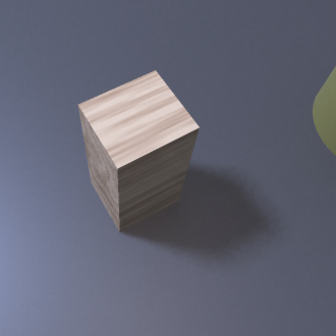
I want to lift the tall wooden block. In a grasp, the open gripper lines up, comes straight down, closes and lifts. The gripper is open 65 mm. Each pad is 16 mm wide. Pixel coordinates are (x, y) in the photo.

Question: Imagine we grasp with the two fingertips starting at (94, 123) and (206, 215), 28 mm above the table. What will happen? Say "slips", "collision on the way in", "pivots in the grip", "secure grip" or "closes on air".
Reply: secure grip
